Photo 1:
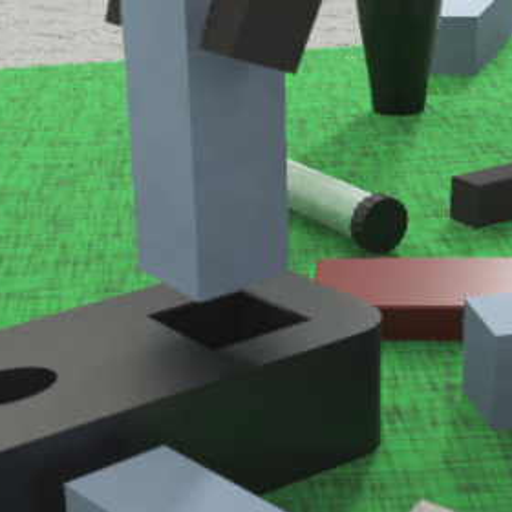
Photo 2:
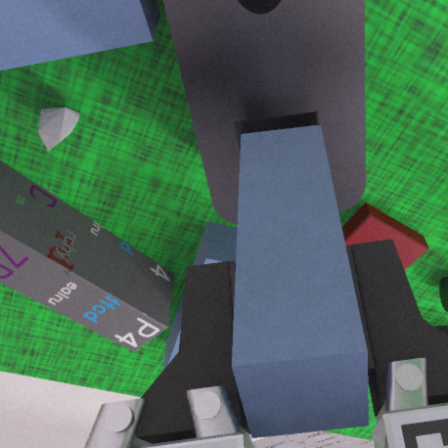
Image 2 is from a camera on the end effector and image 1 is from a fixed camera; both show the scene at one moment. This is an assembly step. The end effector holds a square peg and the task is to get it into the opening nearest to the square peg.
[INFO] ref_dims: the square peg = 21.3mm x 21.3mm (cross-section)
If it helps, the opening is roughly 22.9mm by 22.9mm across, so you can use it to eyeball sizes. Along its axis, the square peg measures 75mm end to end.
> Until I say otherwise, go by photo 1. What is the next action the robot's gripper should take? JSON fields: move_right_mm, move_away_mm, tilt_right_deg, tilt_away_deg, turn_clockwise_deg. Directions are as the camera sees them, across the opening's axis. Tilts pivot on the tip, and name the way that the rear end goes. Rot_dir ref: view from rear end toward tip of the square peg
{"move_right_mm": 2.6, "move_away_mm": 0.9, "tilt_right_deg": 0, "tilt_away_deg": 2, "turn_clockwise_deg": 0}

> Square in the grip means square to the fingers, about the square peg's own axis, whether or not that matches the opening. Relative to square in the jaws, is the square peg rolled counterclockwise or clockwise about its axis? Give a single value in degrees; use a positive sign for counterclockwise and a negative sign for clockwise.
+0.2
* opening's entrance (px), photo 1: (228, 317)
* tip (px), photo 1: (212, 271)
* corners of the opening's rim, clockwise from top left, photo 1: (149, 315), (241, 288), (308, 319), (213, 349)
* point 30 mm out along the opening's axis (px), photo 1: (221, 172)
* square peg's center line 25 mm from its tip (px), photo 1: (207, 149)
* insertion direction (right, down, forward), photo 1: [0.06, 0.89, 0.44]
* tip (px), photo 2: (285, 163)
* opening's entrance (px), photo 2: (280, 152)
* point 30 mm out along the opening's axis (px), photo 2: (289, 214)
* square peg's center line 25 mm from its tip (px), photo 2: (289, 217)
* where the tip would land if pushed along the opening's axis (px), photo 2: (282, 144)
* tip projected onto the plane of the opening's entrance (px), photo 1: (215, 319)

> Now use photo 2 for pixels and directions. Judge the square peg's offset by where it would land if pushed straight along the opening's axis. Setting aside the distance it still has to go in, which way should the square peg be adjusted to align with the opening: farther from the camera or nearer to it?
Farther

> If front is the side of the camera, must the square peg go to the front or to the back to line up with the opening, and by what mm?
To the back, 2.6 mm.
